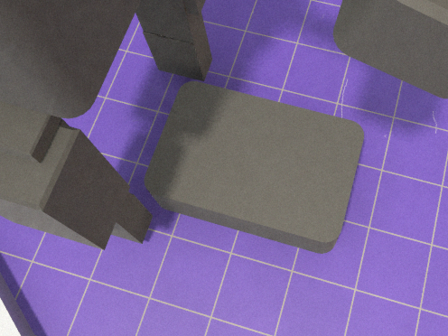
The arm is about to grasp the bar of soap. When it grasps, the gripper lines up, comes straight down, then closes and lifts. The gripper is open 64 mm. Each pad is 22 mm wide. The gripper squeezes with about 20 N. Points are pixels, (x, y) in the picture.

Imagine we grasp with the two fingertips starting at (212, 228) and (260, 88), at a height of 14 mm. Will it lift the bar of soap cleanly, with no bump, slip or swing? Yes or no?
Yes
